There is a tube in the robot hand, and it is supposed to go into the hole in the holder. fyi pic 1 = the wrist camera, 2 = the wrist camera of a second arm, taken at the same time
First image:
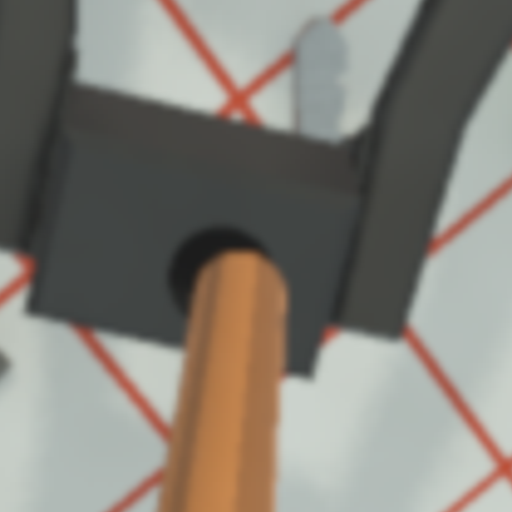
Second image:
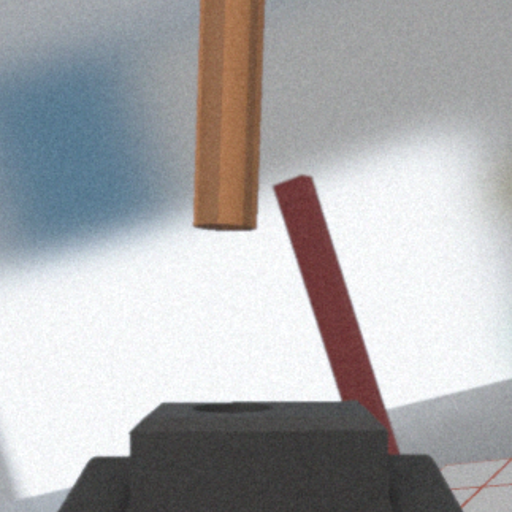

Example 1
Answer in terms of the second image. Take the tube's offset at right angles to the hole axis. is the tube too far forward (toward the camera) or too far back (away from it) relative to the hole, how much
too far forward, 5.1 mm

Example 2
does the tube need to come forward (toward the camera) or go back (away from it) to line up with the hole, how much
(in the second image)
back, 5.1 mm

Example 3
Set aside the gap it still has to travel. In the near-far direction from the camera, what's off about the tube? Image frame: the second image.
It's too near the camera.

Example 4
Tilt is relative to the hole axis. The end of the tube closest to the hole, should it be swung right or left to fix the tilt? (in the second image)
It should be swung right.

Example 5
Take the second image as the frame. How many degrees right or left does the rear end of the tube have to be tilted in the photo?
2° left.

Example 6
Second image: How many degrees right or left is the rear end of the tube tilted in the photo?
2° right.

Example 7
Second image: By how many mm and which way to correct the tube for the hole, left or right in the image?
0.9 mm right

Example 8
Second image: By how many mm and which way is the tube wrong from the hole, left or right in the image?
0.9 mm left

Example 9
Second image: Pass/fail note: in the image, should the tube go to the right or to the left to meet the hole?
To the right
